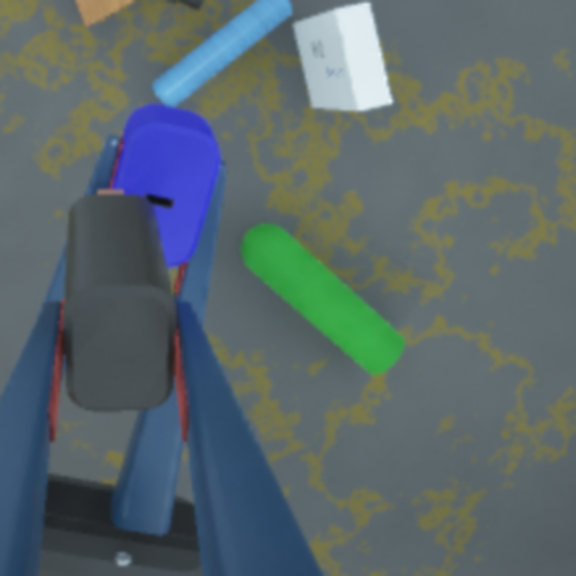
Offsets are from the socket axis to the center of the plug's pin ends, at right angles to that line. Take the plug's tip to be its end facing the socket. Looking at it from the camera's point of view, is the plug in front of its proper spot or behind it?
front
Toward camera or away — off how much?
4 mm toward the camera.
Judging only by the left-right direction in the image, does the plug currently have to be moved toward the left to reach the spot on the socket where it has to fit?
No
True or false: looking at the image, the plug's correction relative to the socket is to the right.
True
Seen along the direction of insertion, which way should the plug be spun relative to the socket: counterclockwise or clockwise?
It should be spun clockwise.
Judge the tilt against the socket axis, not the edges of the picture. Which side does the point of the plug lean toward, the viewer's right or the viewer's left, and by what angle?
The viewer's left, 2°
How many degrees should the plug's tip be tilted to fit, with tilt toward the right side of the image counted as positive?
2°
